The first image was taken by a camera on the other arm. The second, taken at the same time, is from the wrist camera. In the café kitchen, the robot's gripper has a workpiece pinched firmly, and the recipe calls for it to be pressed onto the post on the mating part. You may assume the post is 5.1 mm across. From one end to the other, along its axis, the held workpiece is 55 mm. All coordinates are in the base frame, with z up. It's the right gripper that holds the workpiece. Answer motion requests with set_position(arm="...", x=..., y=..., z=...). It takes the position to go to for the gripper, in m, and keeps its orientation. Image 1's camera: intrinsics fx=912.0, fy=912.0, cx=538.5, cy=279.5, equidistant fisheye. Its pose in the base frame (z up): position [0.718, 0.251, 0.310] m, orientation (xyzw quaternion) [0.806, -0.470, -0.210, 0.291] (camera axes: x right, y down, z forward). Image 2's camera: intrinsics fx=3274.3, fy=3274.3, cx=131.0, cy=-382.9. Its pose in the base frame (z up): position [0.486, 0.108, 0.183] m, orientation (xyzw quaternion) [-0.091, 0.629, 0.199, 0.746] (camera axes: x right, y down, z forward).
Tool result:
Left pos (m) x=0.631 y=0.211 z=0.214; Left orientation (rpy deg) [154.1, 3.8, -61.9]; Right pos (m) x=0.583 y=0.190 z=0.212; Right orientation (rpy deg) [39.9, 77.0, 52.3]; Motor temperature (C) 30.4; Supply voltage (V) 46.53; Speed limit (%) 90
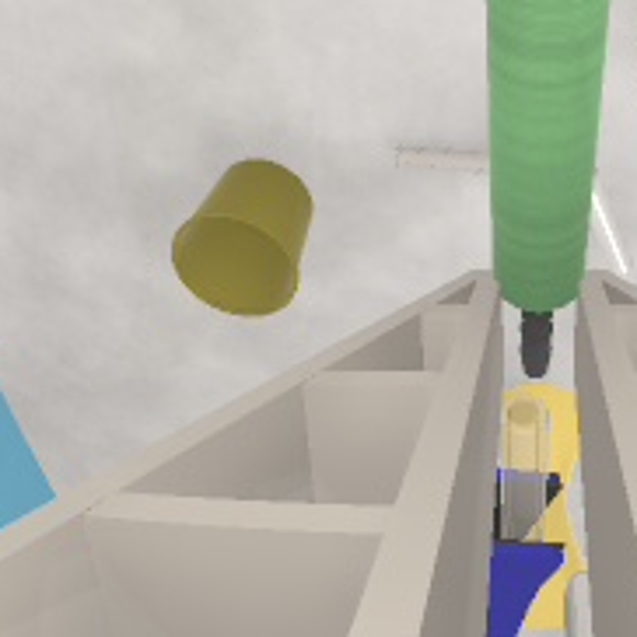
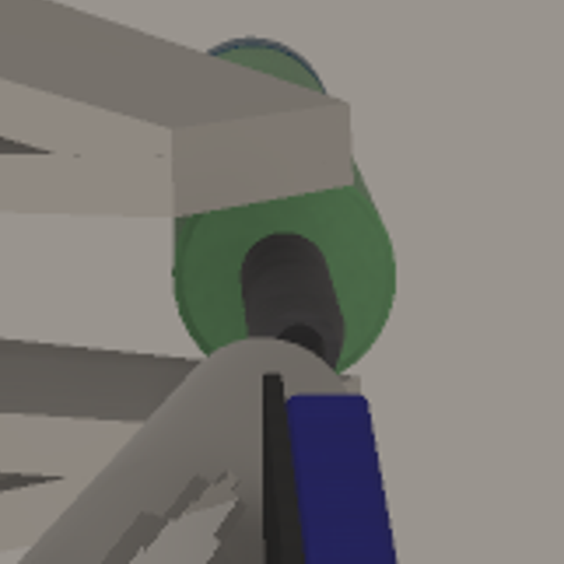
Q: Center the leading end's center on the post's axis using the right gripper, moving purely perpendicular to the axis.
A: set_position(arm="right", x=0.584, y=0.189, z=0.210)
